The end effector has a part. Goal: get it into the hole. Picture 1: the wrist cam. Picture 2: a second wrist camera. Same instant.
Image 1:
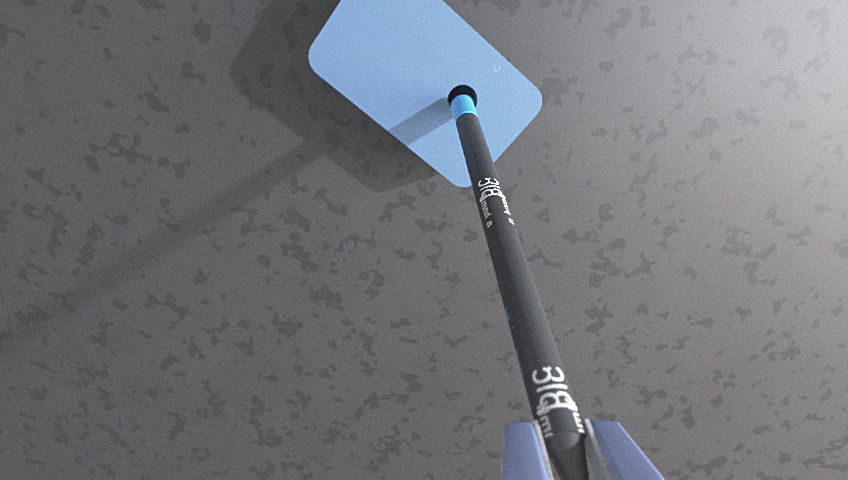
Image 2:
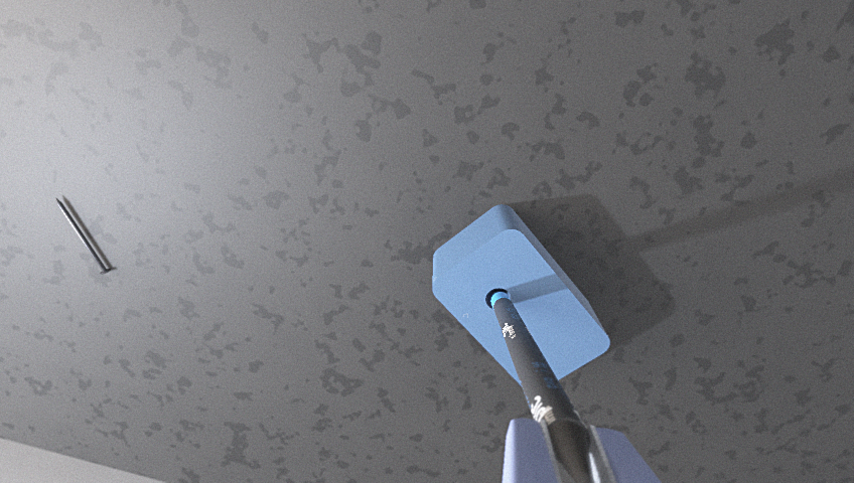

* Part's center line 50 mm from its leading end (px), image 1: (484, 180)
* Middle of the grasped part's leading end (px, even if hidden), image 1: (461, 104)

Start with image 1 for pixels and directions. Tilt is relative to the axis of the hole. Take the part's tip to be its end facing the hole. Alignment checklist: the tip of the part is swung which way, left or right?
left

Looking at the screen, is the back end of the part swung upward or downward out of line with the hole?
downward

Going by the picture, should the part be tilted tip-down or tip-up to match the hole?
tip-down
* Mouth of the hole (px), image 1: (462, 100)
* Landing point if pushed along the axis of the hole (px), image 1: (461, 103)
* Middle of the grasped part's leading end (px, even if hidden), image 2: (500, 300)
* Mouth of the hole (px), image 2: (498, 299)
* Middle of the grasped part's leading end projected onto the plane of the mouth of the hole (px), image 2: (499, 297)
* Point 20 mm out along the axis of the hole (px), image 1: (465, 107)
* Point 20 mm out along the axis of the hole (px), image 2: (503, 323)
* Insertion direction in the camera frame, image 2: [0.02, -0.40, 0.91]
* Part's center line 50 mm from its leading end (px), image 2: (513, 327)
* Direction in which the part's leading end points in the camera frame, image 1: [-0.08, -0.68, 0.73]
